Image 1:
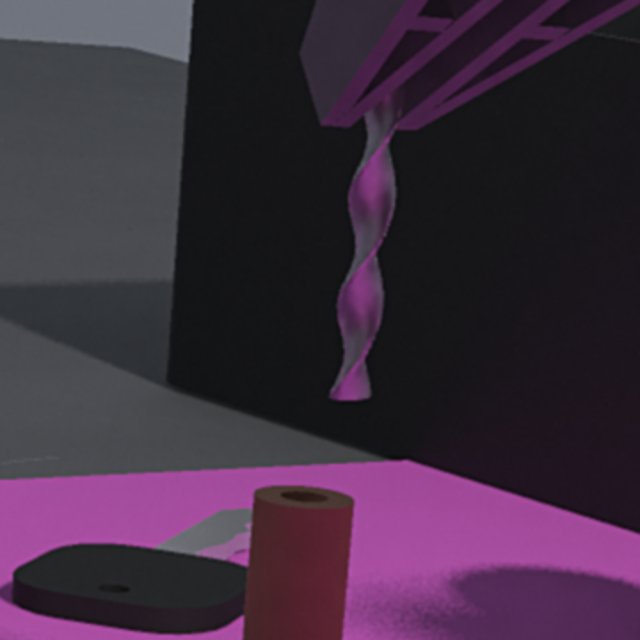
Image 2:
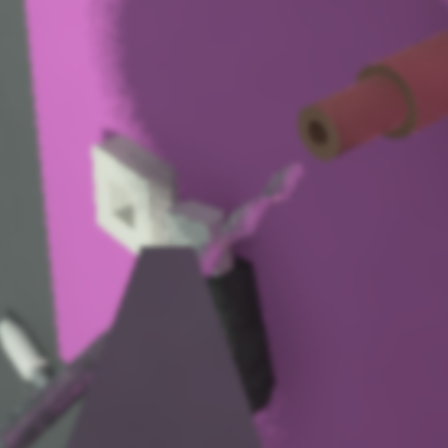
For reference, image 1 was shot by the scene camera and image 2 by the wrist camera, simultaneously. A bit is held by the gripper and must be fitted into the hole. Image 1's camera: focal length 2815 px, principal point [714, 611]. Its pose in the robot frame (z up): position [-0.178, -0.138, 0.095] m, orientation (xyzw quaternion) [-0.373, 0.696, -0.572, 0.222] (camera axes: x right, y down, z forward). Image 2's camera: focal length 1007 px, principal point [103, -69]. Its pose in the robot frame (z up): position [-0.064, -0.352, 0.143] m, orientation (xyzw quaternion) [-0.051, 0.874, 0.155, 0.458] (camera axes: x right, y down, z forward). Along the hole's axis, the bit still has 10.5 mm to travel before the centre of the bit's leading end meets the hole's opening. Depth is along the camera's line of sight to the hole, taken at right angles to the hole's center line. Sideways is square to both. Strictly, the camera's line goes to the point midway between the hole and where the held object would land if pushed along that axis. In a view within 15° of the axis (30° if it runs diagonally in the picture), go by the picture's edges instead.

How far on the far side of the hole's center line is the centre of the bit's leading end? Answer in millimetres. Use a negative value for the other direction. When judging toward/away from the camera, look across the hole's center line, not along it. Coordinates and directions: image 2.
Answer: -4.6

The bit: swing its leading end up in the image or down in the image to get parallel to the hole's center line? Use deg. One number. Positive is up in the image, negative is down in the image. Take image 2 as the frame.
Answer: -12

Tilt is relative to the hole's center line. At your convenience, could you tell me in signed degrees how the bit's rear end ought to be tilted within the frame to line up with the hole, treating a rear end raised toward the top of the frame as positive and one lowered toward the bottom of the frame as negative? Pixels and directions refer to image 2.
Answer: +12°

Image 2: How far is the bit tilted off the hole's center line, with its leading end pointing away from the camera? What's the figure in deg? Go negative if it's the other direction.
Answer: 5

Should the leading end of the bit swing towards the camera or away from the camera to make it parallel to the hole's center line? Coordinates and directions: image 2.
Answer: Towards
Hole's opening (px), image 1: [304, 496]
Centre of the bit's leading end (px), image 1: [350, 395]
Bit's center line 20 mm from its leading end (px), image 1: [374, 178]
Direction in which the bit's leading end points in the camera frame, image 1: [-0.16, 0.88, 0.45]
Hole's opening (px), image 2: [317, 133]
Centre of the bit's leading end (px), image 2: [297, 173]
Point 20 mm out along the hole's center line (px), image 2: [221, 178]
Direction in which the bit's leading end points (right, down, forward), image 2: [0.68, -0.36, 0.64]
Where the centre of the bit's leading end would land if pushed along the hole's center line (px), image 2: [347, 148]
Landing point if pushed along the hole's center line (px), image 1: [340, 512]
